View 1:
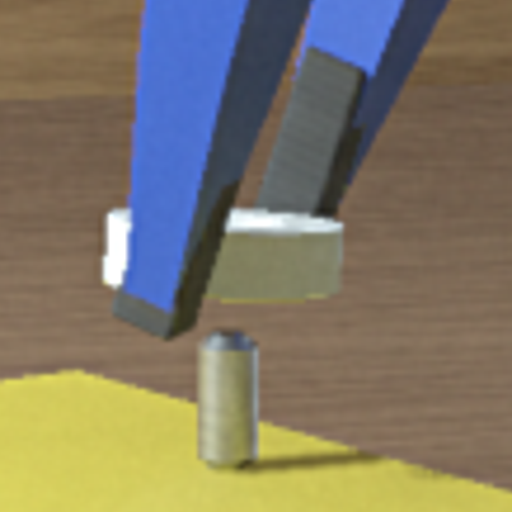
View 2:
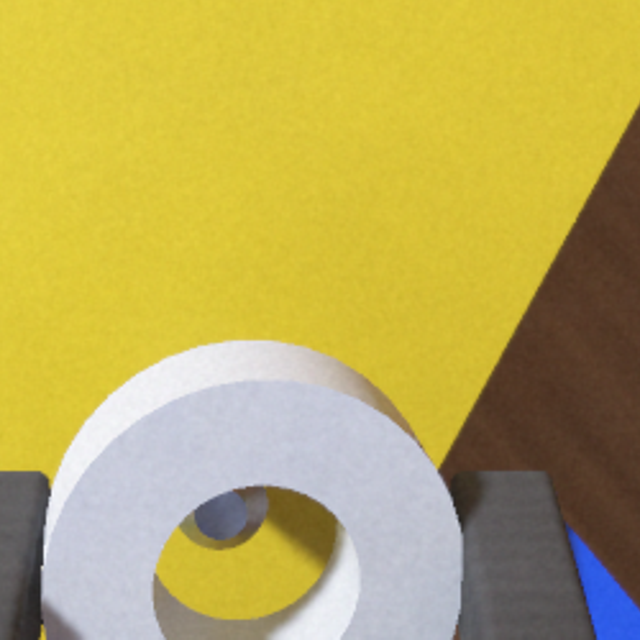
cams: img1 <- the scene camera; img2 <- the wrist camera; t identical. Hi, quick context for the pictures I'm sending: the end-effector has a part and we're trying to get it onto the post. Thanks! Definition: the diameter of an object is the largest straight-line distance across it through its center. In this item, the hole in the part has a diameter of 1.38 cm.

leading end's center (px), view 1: (222, 286)
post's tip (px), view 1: (228, 332)
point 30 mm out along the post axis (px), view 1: (229, 80)
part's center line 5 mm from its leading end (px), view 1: (224, 244)
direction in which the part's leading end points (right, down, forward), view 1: [-0.05, 1.00, 0.07]
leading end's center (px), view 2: (242, 528)
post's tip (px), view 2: (221, 514)
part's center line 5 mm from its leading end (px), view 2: (251, 564)
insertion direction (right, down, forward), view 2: [-0.05, -0.09, 0.99]
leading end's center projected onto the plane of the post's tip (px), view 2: (239, 496)
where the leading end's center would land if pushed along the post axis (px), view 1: (222, 329)

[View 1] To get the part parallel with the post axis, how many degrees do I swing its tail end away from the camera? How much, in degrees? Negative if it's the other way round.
-4

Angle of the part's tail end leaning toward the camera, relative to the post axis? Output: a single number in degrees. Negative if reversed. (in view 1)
-4

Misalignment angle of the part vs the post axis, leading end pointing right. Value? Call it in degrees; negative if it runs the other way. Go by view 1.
-2

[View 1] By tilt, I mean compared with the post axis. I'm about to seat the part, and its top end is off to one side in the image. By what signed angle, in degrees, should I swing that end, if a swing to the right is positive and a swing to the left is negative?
-2°

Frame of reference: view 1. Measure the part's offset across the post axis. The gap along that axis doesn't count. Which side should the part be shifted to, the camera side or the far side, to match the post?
The camera side, 1.9 mm.

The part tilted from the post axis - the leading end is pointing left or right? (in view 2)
left
